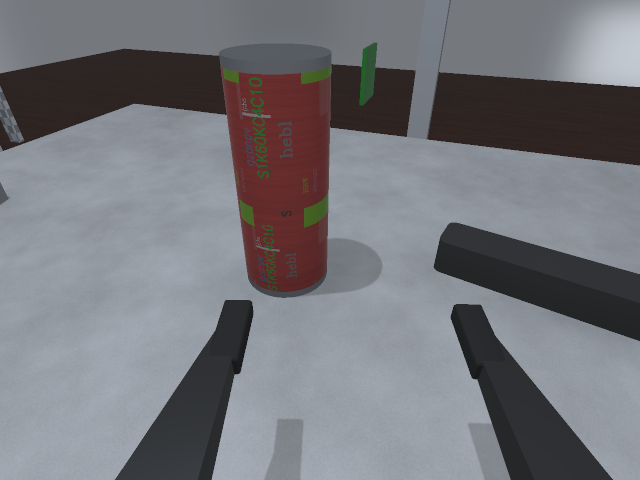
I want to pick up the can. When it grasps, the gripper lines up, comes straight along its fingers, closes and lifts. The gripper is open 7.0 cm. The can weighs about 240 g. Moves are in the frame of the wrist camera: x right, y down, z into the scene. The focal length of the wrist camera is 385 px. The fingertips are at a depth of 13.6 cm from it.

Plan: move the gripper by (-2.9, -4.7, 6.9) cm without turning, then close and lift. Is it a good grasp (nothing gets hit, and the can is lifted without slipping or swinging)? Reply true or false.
false
